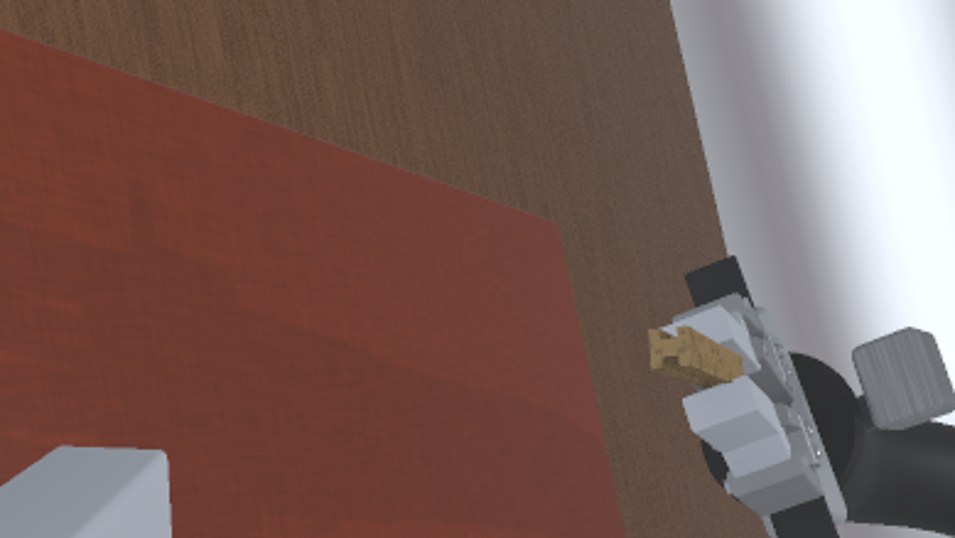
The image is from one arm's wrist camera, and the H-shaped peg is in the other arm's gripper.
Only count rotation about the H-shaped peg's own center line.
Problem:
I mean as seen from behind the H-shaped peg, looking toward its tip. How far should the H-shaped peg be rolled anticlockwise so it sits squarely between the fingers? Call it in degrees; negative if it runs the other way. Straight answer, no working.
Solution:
-15

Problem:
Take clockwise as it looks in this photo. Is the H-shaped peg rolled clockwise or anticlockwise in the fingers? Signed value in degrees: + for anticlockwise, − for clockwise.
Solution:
-15

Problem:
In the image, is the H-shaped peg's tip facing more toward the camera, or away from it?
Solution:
toward

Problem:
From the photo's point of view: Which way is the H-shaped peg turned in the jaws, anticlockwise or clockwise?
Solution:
clockwise

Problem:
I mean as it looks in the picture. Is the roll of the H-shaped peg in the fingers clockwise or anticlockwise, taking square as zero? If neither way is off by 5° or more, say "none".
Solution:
clockwise
